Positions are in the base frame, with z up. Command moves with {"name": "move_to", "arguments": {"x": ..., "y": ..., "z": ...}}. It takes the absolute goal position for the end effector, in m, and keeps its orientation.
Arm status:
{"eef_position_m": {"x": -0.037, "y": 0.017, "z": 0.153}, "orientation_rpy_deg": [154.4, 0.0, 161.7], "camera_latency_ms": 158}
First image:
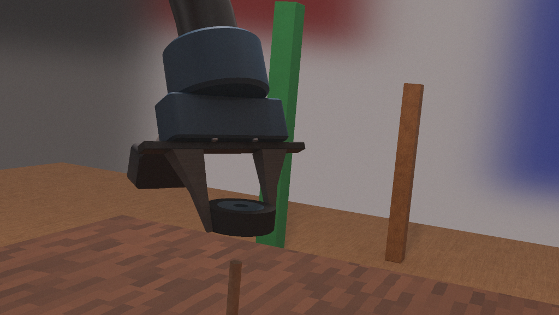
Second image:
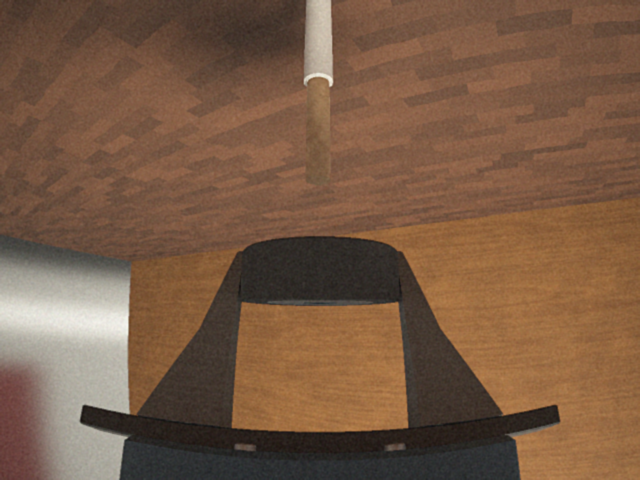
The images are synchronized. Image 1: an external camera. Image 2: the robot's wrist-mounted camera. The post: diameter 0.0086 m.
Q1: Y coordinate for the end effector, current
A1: 0.017
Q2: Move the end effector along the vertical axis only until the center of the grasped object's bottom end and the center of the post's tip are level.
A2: {"name": "move_to", "arguments": {"x": -0.037, "y": 0.017, "z": 0.128}}
